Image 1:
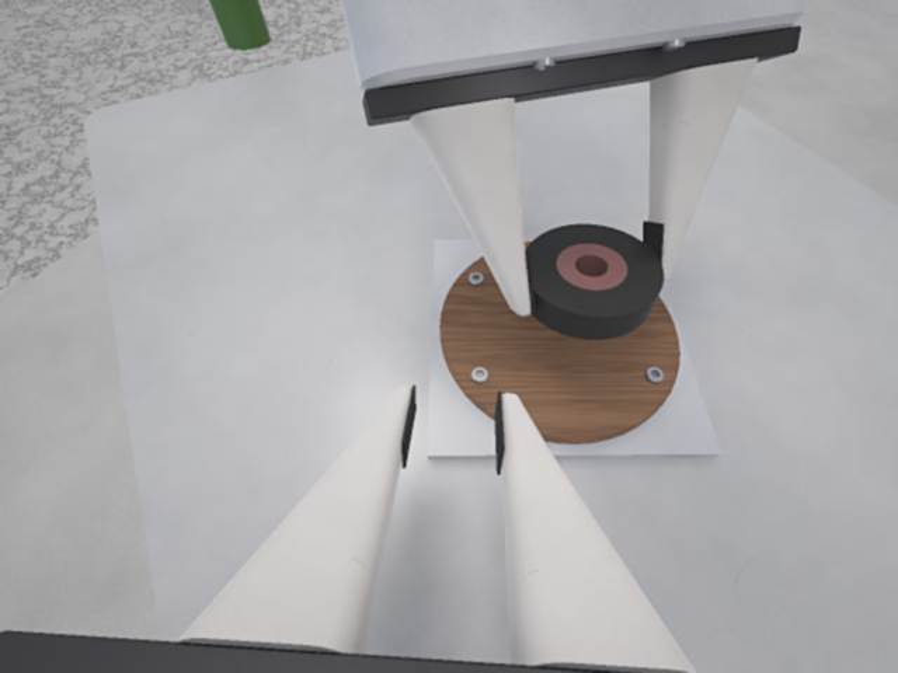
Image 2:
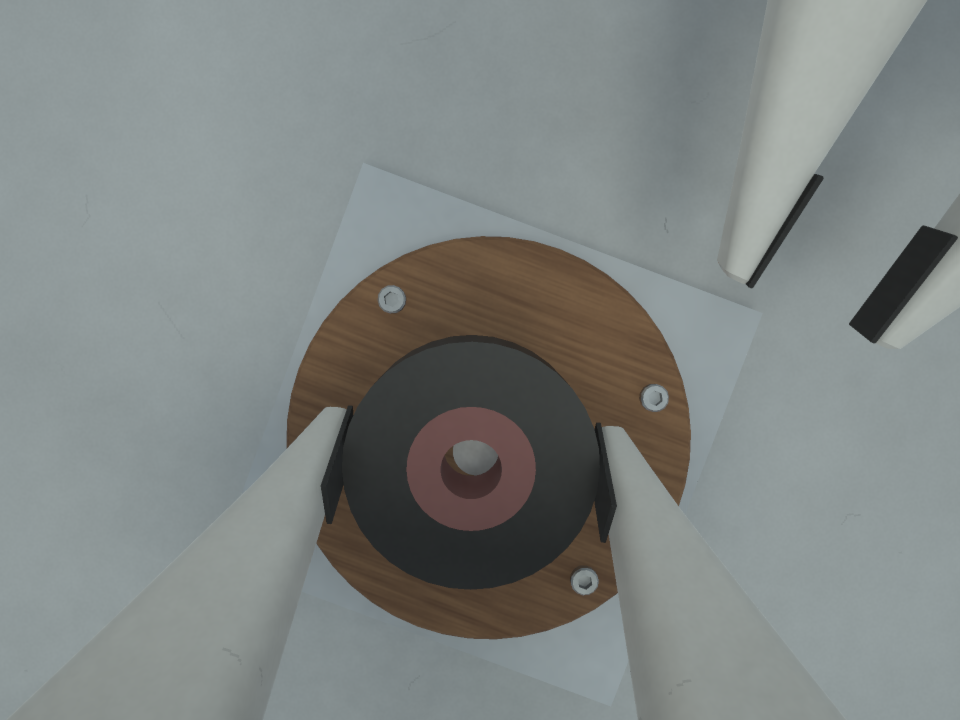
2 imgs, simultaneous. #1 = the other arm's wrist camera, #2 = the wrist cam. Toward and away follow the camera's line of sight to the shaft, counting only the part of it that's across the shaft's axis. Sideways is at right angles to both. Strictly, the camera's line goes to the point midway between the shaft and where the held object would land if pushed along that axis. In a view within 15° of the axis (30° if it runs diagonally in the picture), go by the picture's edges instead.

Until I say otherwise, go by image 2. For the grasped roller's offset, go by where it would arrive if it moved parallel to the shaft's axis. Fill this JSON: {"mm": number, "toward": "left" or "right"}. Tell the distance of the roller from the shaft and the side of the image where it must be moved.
{"mm": 1.1, "toward": "right"}
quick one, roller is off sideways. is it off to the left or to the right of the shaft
to the left
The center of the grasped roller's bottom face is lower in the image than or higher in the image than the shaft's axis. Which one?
Higher
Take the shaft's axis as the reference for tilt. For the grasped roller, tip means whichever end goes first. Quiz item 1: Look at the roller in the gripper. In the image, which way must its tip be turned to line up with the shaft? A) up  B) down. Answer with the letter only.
B
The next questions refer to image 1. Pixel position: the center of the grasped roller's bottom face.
[584, 291]
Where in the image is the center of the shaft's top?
[578, 295]
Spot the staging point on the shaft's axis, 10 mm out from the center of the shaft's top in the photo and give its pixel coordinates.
[586, 276]
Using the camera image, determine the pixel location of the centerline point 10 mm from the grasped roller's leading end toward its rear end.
[590, 268]
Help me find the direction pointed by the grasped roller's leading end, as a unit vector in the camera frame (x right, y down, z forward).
[0.04, 0.60, 0.80]
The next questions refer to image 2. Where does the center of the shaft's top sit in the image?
[477, 451]
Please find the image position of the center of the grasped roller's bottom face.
[471, 449]
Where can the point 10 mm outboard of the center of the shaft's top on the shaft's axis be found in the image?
[476, 461]
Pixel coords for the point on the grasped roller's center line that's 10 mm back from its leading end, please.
[471, 467]
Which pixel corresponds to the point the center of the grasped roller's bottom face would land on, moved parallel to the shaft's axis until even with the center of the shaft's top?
[471, 446]
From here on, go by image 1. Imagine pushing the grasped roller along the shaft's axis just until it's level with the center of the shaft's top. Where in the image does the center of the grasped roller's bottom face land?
[582, 296]
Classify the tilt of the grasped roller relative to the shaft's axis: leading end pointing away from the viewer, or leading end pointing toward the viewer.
Toward
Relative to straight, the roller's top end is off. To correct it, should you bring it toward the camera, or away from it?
toward
